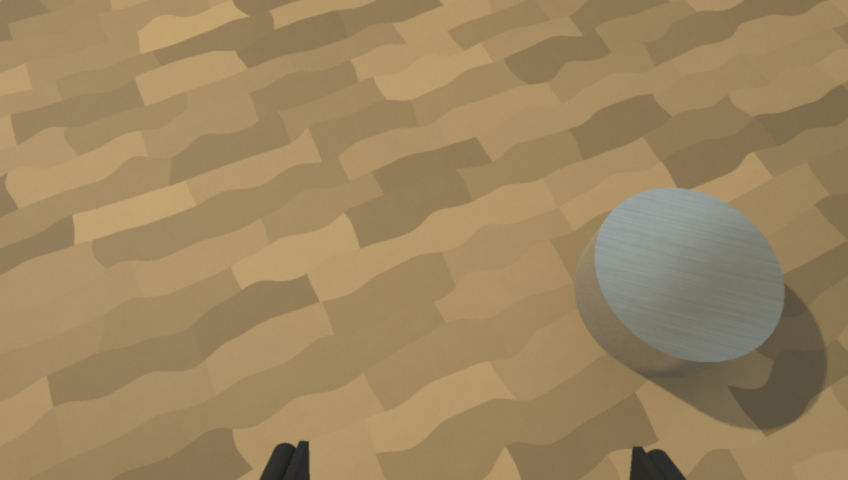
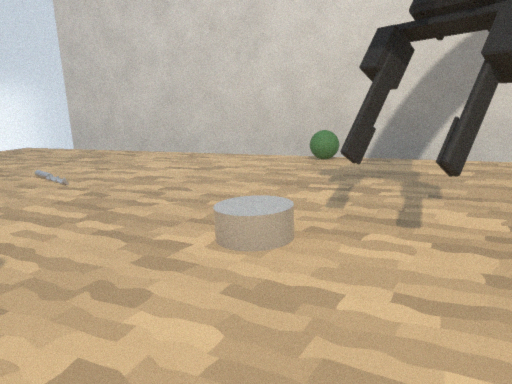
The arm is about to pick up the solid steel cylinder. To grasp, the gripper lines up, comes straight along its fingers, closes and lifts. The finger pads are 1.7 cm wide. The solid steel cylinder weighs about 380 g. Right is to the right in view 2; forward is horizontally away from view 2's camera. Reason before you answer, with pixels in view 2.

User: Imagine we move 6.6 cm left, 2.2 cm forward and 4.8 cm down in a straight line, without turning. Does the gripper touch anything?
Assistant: Path of the gripper's tip: [392, 163] to [281, 234]
Height above the table: 4.9 cm to 0.1 cm
After 5.3 cm, a finger hits the solid steel cylinder at [284, 198].
Answer: Yes
